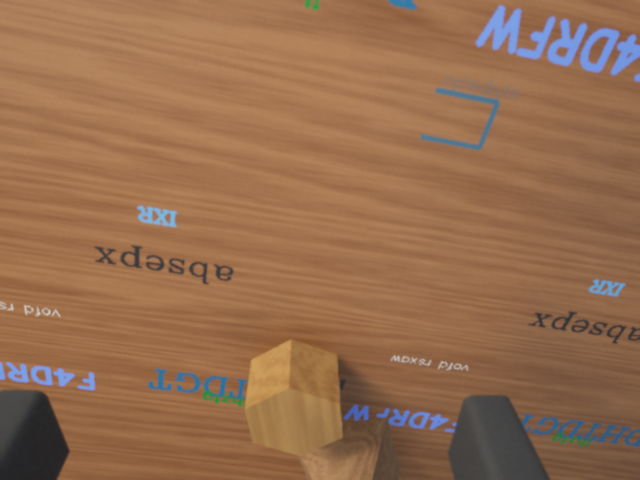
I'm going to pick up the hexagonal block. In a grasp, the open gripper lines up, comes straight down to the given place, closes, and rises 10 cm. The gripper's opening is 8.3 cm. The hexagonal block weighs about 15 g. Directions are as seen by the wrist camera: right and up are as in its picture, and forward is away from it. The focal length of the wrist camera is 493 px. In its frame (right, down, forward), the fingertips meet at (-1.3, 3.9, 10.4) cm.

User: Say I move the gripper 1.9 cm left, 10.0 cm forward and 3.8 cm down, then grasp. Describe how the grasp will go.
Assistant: A finger catches its edge, and pushes it aside.
